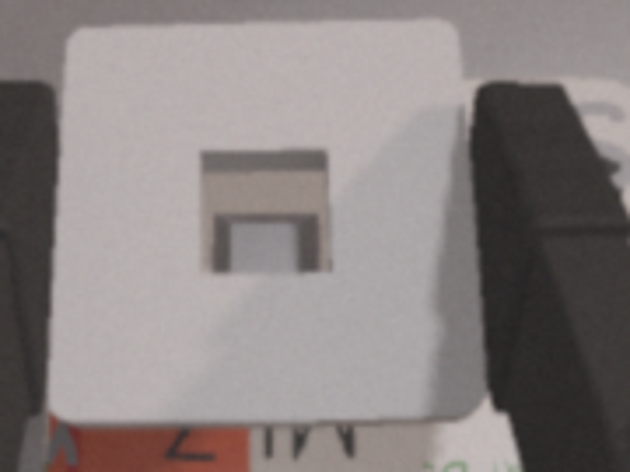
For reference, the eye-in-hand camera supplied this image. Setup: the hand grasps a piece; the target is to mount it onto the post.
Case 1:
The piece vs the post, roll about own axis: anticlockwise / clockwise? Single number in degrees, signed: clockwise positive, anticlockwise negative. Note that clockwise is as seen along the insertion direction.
-1

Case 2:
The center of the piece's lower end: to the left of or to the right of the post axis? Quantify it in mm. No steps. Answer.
0.1 mm right

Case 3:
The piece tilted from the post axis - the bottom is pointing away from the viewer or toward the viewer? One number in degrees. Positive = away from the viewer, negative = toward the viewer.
4

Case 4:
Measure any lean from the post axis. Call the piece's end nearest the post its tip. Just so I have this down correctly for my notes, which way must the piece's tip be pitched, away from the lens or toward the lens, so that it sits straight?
Toward

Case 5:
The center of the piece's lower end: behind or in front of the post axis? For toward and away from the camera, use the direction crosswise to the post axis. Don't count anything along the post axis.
Behind

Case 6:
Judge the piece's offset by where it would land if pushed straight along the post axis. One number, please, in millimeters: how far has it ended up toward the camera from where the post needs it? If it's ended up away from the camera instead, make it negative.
-1.7 mm

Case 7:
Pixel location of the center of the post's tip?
[265, 257]

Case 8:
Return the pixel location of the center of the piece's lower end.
[265, 230]

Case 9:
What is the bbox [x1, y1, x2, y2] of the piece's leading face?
[61, 46, 475, 427]

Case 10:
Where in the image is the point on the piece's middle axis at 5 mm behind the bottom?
[264, 214]

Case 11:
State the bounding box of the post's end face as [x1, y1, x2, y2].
[229, 223, 301, 291]

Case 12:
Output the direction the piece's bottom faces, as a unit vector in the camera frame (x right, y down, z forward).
[0.05, 0.40, 0.91]

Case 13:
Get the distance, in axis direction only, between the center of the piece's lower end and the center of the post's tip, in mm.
3.0

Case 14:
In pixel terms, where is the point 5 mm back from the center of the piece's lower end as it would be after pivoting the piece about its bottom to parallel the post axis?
[264, 210]

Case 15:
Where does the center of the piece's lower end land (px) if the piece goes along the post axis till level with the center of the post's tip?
[266, 240]

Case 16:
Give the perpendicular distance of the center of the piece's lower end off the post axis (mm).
1.7
